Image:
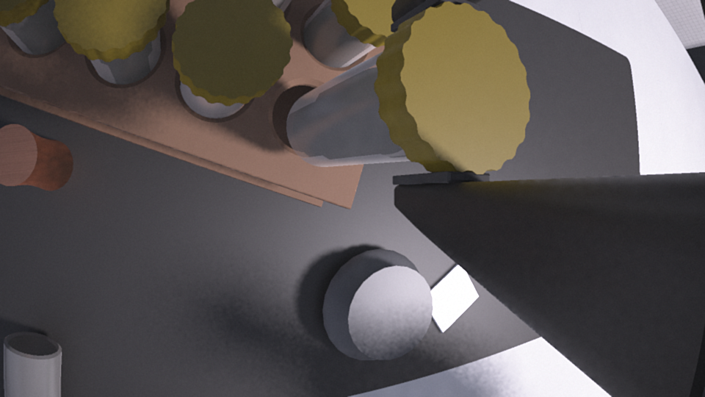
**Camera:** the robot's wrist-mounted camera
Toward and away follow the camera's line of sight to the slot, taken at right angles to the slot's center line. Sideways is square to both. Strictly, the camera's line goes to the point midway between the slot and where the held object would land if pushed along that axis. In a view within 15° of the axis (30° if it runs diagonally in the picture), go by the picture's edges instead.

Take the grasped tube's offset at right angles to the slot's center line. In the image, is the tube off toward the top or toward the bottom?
Bottom
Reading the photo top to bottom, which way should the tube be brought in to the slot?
Toward the top
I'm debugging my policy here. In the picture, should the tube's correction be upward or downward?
Upward
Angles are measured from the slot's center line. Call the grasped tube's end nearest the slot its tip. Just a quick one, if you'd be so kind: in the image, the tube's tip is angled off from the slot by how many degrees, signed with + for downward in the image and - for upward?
-2°
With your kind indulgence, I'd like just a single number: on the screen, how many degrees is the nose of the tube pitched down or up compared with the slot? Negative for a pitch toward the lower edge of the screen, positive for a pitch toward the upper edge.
+2°
